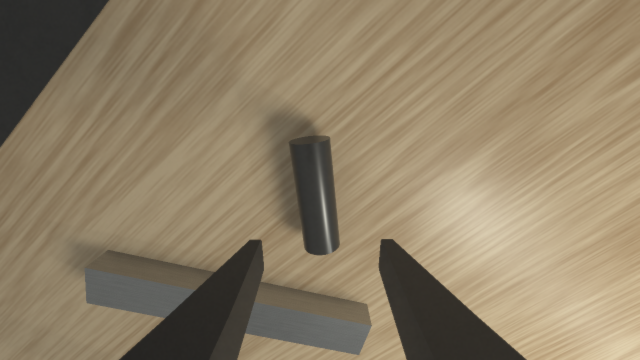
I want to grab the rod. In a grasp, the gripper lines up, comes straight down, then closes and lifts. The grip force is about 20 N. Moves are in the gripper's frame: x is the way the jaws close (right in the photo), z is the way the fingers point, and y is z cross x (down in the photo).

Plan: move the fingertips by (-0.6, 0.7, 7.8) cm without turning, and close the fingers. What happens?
It slips out of the fingers as they lift.

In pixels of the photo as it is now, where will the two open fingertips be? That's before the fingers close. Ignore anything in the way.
(276, 201) and (349, 201)

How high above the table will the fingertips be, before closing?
2.6 cm

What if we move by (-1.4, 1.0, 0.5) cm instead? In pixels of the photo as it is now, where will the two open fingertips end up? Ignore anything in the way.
(240, 264) and (350, 264)
